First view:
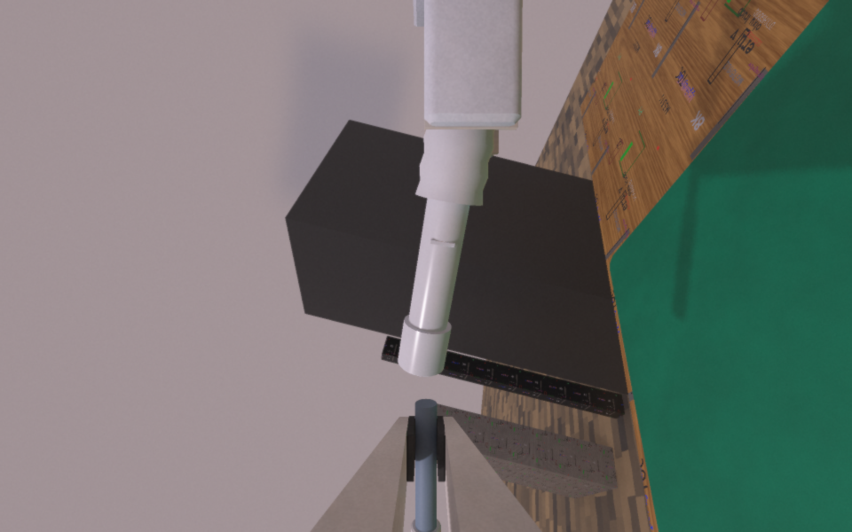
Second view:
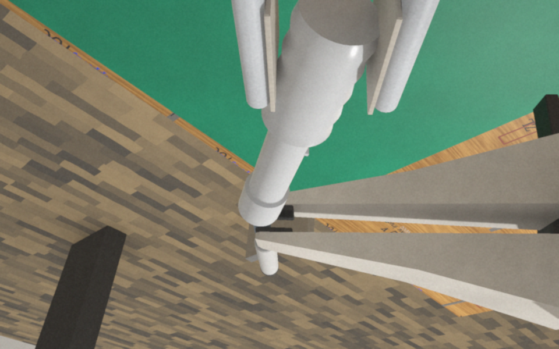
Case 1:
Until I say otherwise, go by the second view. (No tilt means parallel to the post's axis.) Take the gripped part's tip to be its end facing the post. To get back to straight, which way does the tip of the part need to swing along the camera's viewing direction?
Away from the camera
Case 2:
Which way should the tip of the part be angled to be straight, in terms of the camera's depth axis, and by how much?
Away from the camera, 6°
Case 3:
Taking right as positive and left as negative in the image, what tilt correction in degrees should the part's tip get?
15°
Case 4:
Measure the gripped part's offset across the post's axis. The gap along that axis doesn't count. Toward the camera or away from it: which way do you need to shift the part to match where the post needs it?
Away
